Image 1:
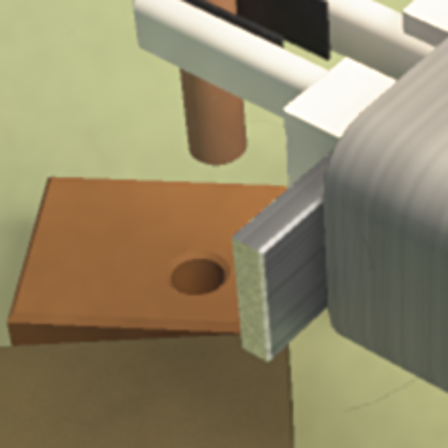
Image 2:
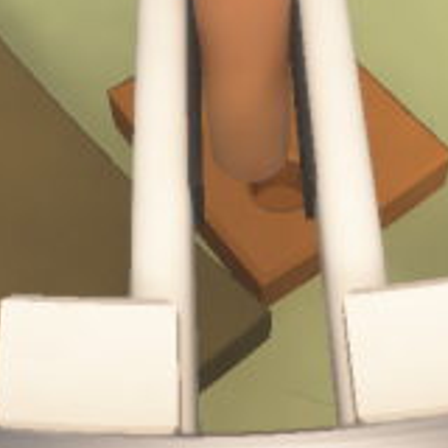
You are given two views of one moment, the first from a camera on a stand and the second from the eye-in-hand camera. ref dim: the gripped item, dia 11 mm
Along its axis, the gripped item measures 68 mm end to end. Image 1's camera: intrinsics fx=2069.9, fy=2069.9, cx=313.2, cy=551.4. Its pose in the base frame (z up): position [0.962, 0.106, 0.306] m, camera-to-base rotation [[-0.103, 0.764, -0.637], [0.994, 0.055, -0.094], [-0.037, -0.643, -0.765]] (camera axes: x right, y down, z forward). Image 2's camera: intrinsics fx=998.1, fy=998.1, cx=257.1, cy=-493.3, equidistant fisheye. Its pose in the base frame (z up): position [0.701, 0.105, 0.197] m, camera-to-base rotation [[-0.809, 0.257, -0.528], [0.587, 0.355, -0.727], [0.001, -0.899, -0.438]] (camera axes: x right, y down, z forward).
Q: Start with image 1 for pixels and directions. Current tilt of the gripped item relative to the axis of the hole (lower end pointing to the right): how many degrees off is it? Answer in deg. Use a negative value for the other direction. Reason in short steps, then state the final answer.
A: Lower end at (218, 148)
10 mm back along its center line: (213, 105)
If it were straight, that would be at (214, 105)
The difference has a component of 0.4 px to the left
At about 5.49 px/mm, that's 0.4 / 5.49 = 0.1 mm
Its top leans asin(0.1 / 10) = 1° that way, so its lower end points to the right
Answer: +1
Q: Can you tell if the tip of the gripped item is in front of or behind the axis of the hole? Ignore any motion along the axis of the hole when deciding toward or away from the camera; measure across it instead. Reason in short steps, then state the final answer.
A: Image 1: lower end at (218, 148), hole at (197, 272)
Image 2: lower end at (250, 151), hole at (281, 181)
Let g be the gap along the axis, d the offset away from image 1's camera, and s the offset to the right in image 1
s ≈ 6.4 mm
In image 1 it looks 22.4 mm out along the axis: 0.74 g + 0.67 d - 0.01 s = 22.4
In image 2 it looks -4.6 mm across the axis (right is positive): 0.63 d + 0.77 s = -4.6
Solving: g = 44.0 mm, d = -15.1 mm
Answer: in front
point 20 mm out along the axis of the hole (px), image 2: (283, 134)
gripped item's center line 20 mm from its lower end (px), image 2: (246, 85)
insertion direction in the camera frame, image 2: [0.00, 0.90, 0.44]
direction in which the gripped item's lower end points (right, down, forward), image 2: [0.02, 0.89, 0.45]
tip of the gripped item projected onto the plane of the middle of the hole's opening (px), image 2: (251, 254)
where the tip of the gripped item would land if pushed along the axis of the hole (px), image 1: (233, 320)
